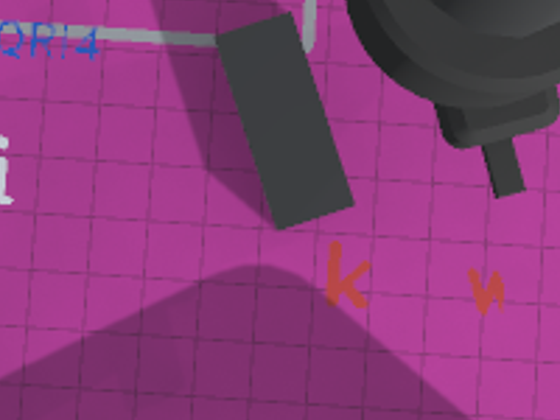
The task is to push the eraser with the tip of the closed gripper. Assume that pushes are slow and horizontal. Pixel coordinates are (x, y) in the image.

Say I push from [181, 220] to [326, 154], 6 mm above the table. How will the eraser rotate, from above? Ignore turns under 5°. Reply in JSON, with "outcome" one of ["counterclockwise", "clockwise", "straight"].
{"outcome": "counterclockwise"}
